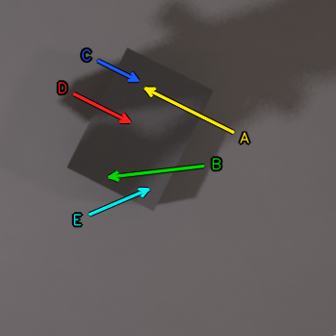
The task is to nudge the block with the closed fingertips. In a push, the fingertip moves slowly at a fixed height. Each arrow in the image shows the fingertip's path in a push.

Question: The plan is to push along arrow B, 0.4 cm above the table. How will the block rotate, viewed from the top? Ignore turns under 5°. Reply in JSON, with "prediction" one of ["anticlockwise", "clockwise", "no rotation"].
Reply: {"prediction": "clockwise"}
